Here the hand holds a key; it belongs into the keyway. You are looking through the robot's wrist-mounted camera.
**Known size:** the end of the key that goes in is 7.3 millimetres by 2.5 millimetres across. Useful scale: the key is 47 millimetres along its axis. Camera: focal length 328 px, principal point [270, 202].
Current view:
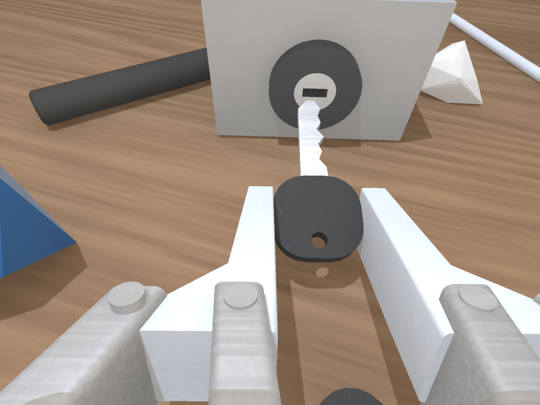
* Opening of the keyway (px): [314, 92]
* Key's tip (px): [309, 103]
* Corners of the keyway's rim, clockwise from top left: [303, 88], [327, 88], [326, 97], [302, 96]
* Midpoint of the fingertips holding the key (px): [314, 214]
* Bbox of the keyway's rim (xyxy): [302, 88, 327, 97]
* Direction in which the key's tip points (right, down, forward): [0.01, -0.90, 0.43]
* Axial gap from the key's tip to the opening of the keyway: 9.3 mm
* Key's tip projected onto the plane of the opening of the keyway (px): [308, 86]
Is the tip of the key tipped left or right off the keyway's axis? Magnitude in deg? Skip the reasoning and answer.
2° right
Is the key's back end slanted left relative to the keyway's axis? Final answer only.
Yes
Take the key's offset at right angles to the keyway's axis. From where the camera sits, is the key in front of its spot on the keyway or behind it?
in front
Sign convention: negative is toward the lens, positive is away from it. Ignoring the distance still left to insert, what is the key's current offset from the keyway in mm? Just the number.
-2.6
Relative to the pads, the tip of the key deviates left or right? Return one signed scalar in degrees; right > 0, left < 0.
0
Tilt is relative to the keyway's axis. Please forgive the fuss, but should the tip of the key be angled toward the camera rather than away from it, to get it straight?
No
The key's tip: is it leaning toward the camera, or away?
toward
